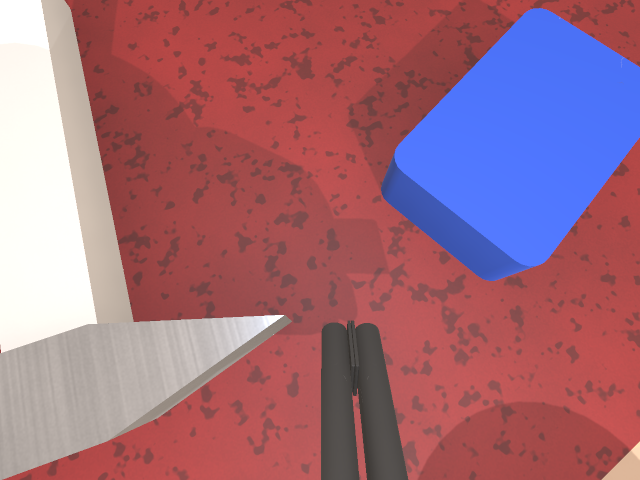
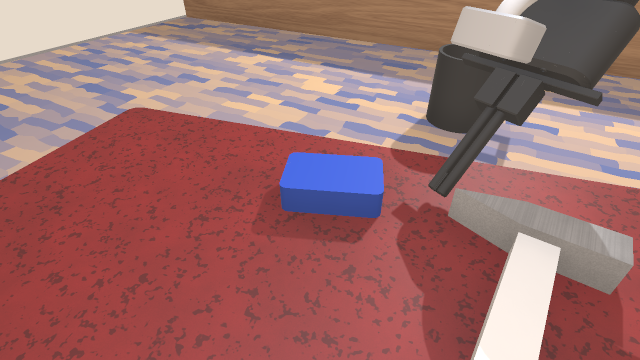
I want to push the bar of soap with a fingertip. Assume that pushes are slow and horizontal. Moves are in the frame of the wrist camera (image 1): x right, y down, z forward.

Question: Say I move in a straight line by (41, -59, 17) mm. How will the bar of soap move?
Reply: It slides, and turns clockwise by about 10° (seen from above).

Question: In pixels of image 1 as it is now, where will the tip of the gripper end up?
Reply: (458, 157)

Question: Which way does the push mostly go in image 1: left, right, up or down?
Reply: up
